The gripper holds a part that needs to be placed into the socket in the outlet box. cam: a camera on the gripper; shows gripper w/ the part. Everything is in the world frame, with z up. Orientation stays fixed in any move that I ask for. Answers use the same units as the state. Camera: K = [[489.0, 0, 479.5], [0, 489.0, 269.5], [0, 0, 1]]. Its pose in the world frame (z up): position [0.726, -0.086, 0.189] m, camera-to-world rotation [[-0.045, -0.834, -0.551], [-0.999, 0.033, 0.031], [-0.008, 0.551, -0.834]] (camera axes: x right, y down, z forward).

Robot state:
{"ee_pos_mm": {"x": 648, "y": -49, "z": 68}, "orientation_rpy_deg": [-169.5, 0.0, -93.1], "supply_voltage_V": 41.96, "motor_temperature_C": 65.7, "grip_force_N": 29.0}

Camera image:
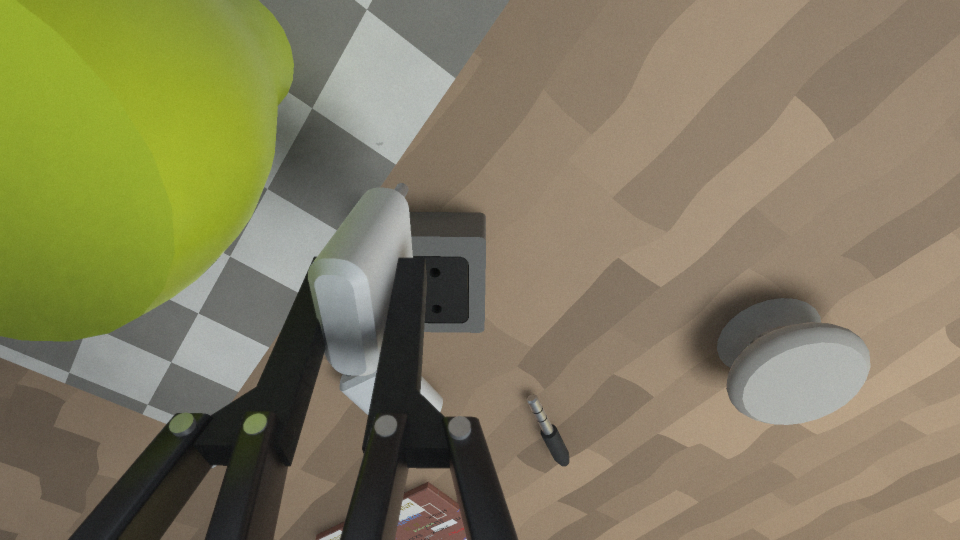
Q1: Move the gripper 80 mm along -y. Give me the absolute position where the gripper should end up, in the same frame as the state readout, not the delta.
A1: {"x": 648, "y": -129, "z": 68}
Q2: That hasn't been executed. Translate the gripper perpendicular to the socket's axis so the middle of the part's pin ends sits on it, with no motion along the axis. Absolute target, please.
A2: {"x": 605, "y": -55, "z": 68}
